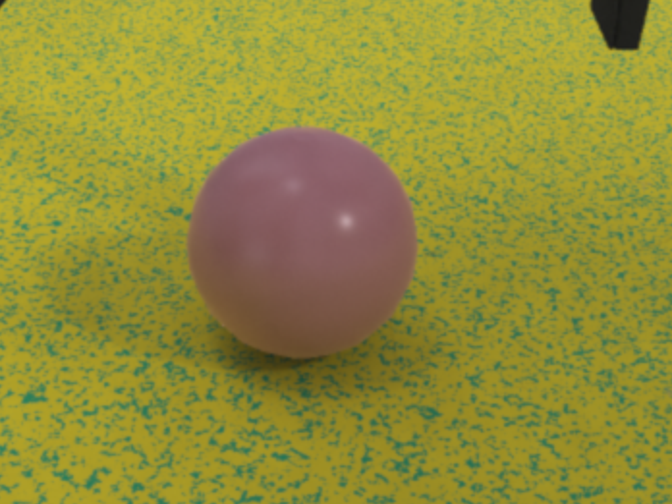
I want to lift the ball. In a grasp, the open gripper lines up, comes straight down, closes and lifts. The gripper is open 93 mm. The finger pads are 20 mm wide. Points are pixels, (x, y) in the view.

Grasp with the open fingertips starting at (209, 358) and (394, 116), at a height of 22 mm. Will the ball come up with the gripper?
Yes.
